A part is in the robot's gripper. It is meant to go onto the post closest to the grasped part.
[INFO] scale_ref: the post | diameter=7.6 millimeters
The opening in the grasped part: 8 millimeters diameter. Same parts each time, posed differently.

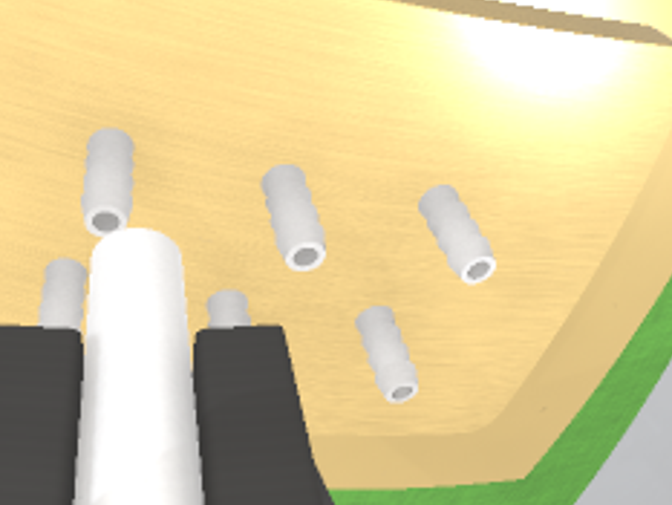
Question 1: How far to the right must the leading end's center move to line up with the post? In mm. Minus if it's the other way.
-4.3
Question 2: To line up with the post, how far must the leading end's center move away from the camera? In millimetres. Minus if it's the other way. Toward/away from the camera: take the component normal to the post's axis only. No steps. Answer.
0.3
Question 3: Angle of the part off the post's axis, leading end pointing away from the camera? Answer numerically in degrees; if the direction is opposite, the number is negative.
0

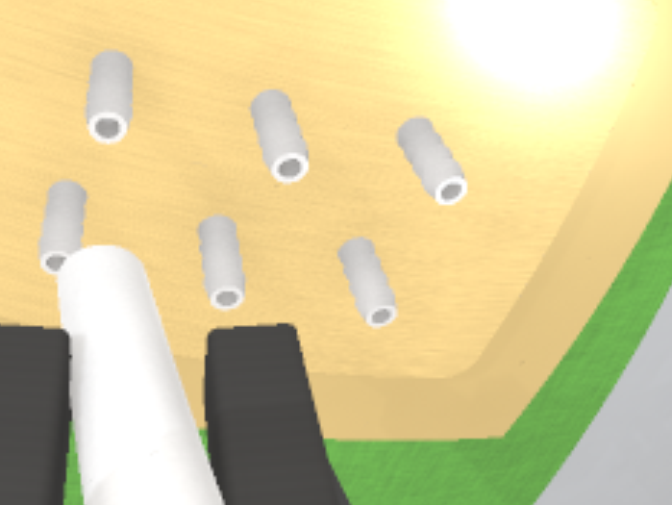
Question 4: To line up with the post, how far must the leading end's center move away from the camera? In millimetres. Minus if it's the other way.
-10.3
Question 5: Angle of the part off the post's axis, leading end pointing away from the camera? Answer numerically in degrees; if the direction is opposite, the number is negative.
10
